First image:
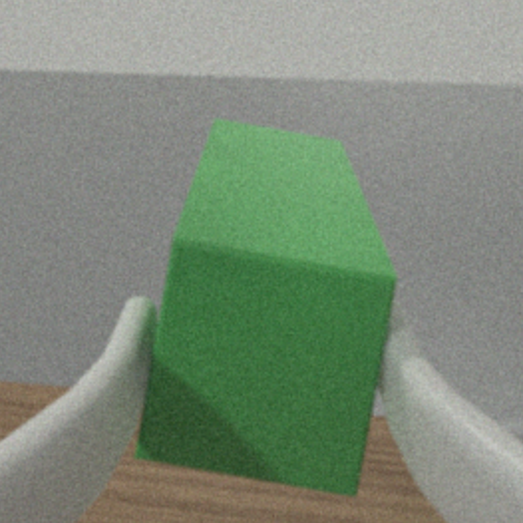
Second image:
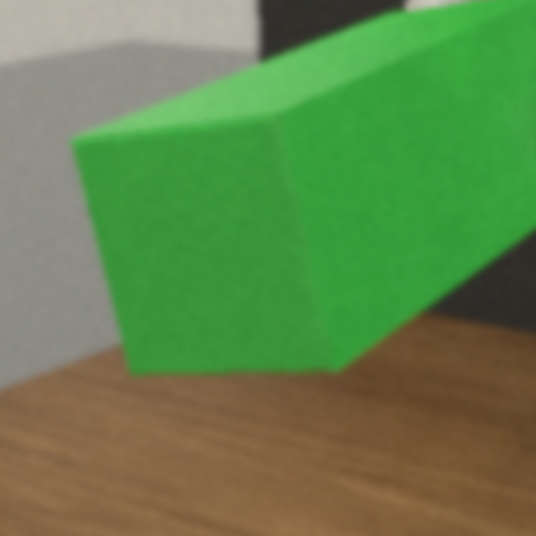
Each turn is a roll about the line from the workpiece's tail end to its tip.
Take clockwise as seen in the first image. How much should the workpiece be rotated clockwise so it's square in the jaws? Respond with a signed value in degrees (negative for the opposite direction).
-10
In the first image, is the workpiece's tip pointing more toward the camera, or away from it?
Away
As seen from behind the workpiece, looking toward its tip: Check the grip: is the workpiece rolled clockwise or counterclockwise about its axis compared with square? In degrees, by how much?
Clockwise, 10°
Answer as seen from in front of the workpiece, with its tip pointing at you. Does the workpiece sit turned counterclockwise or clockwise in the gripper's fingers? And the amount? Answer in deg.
Counterclockwise, 10°
